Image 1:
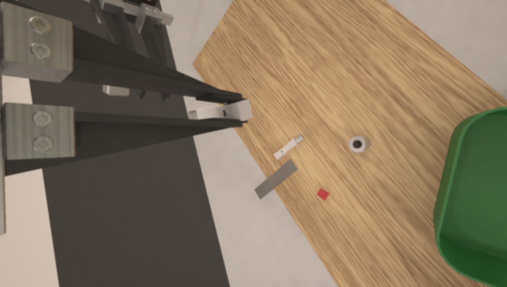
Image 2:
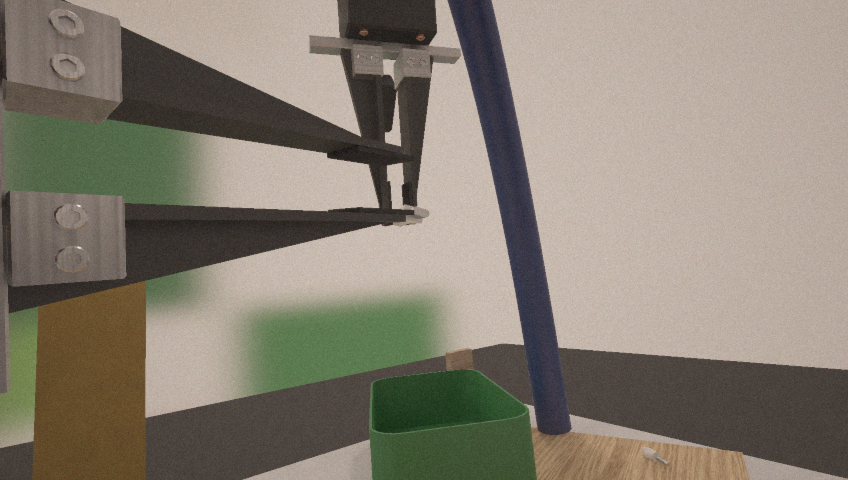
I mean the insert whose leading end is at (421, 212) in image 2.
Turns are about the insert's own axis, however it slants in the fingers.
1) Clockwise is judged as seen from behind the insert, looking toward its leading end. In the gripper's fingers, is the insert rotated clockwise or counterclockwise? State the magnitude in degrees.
17 degrees counterclockwise
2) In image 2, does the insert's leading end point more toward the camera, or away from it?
toward
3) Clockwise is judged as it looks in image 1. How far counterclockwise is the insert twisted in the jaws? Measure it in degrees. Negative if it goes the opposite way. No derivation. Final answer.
17
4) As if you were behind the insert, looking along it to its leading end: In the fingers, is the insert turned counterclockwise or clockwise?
counterclockwise
